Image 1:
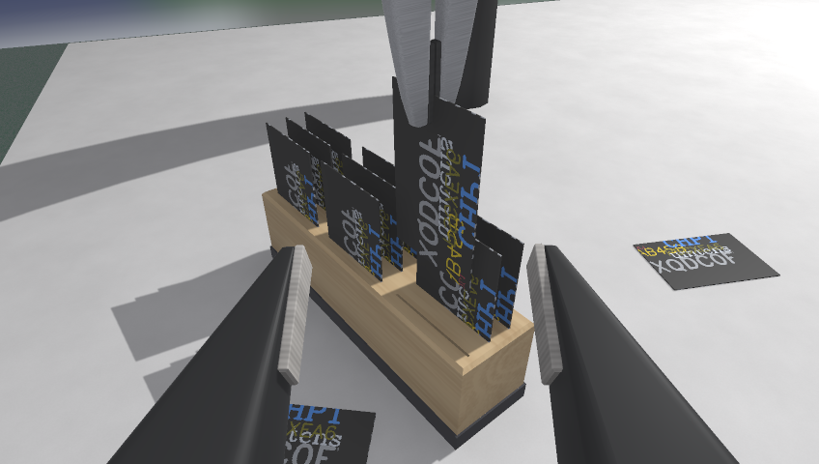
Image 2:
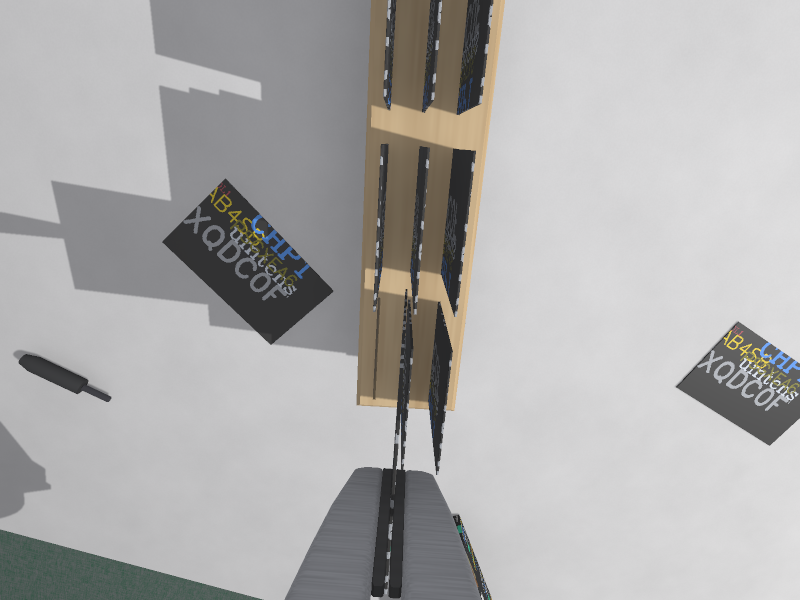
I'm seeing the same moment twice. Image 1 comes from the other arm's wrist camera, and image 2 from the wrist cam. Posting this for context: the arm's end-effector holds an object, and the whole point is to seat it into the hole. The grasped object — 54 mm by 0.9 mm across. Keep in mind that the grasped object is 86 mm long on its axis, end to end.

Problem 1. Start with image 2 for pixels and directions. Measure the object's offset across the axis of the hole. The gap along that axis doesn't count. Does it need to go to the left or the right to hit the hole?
left
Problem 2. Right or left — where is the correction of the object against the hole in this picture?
Left
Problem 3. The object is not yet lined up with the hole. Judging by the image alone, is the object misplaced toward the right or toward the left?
Toward the right
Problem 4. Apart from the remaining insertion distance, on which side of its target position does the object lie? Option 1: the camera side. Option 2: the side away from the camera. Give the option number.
1
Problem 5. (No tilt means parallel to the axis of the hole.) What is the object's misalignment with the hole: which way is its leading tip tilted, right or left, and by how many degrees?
Right, 1.9 degrees
